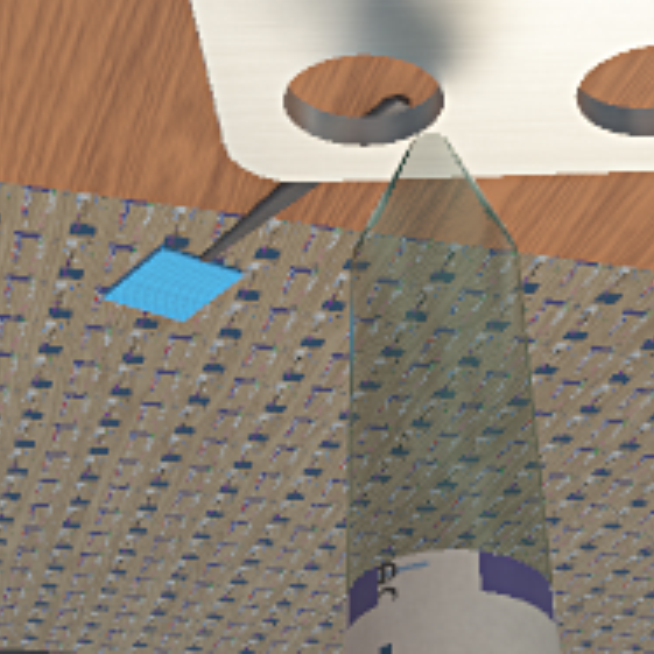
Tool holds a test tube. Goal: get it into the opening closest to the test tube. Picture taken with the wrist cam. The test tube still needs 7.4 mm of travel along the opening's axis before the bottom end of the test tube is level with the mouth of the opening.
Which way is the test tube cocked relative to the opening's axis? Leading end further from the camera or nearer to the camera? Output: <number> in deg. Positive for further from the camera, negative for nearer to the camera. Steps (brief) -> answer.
If it were straight, the test tube would be seen about 58° from end-on
It's seen about 49° from end-on
Its back end leans 58 - 49 = 9° nearer to the camera, so its leading end points further from the camera
Answer: 9
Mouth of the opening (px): (363,102)
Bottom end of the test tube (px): (430,145)
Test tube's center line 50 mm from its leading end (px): (444,473)
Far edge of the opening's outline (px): (365,146)
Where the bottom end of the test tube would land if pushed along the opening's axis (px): (428,102)
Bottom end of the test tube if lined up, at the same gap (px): (363,145)
